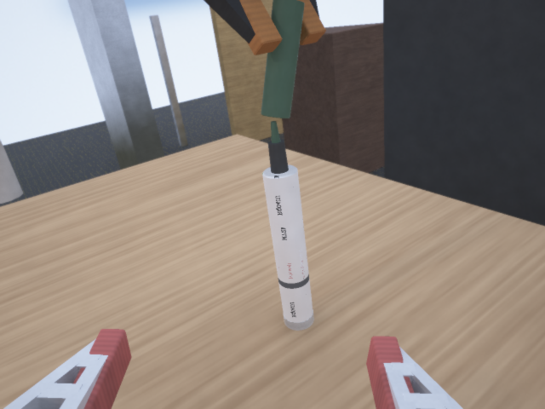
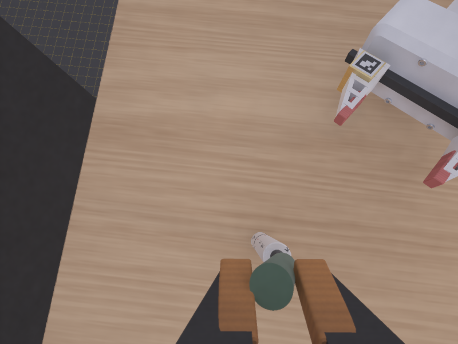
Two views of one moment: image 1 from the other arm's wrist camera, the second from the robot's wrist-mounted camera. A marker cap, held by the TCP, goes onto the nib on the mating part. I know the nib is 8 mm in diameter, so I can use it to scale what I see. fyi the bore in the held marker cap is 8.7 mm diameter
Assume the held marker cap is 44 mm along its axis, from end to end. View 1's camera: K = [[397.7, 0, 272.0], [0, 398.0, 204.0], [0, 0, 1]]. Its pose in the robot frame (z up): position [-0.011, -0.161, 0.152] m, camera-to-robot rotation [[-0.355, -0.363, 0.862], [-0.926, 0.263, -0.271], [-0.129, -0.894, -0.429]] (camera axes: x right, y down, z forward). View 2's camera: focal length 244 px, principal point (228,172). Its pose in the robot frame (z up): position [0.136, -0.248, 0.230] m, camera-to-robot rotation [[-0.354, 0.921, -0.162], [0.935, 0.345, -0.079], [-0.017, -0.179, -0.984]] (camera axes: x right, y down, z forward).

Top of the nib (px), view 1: (273,121)
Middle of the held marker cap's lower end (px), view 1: (275,116)
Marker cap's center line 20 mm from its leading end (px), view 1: (281,67)
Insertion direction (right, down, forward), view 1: [0.13, 0.89, 0.43]
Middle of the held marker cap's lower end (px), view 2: (282,267)
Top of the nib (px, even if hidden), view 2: (285,265)
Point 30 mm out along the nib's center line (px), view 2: (304,282)
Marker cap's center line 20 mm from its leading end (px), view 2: (278,273)
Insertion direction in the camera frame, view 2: [0.02, 0.18, 0.98]
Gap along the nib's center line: 1.8 mm
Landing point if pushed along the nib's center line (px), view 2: (281,266)
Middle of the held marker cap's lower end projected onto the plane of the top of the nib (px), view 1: (275,120)
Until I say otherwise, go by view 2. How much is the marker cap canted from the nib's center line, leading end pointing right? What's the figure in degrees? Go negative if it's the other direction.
15
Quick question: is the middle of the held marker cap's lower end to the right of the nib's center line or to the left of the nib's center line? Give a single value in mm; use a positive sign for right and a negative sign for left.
-1.9
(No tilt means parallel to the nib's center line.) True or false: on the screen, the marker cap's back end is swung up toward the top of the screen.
True
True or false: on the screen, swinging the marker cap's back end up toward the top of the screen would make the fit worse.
True
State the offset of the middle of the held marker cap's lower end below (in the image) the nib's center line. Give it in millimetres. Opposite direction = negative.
0.5
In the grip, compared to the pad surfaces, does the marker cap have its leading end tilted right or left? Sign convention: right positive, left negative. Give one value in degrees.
15
